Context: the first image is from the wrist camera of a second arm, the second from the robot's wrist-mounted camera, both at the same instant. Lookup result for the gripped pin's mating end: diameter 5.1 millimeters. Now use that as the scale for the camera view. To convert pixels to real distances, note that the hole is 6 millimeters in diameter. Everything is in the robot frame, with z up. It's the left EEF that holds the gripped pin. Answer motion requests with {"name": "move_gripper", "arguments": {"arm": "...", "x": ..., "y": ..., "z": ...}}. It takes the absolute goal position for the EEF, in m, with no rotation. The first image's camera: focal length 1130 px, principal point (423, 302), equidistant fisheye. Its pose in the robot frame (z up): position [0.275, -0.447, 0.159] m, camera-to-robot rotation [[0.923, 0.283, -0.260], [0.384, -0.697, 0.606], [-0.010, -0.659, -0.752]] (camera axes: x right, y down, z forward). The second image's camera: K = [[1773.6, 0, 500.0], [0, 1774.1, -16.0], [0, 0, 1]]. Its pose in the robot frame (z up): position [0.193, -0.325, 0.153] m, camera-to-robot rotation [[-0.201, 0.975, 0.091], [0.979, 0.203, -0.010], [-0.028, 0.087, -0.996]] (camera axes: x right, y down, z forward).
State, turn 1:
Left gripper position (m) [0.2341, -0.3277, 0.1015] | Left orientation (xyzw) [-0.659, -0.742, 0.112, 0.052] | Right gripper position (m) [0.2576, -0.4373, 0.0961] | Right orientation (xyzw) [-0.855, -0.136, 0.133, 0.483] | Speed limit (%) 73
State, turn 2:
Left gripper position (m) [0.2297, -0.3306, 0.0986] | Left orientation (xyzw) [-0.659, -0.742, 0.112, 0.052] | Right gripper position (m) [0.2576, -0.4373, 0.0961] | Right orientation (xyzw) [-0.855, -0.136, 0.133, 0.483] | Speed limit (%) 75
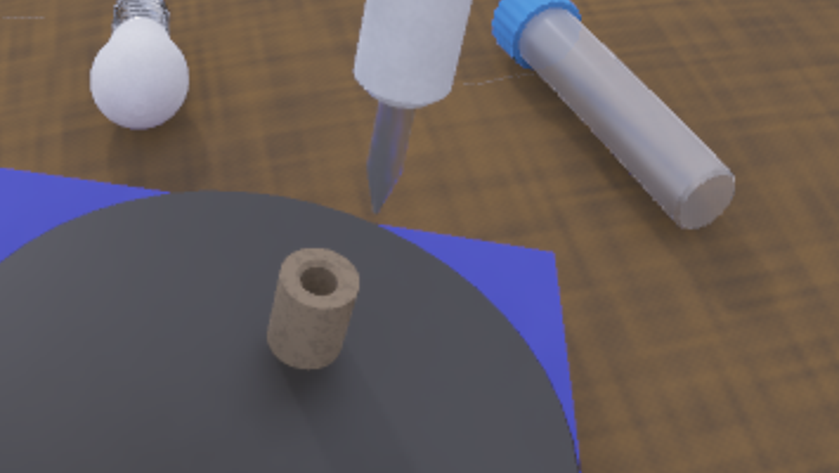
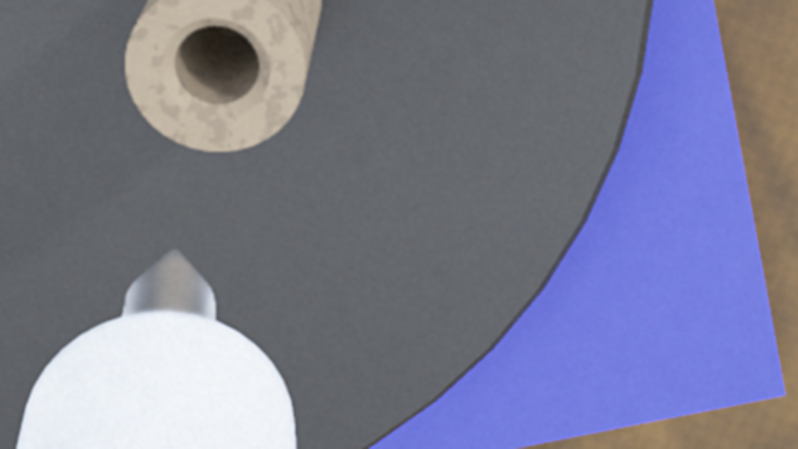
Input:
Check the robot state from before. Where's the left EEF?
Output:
[0.2297, -0.3306, 0.0986]

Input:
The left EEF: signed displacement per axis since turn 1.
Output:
[-0.0044, -0.0029, -0.0029]

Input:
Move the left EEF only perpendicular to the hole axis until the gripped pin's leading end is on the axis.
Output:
{"name": "move_gripper", "arguments": {"arm": "left", "x": 0.2244, "y": -0.3310, "z": 0.0999}}

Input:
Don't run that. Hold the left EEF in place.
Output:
{"name": "move_gripper", "arguments": {"arm": "left", "x": 0.2297, "y": -0.3306, "z": 0.0986}}
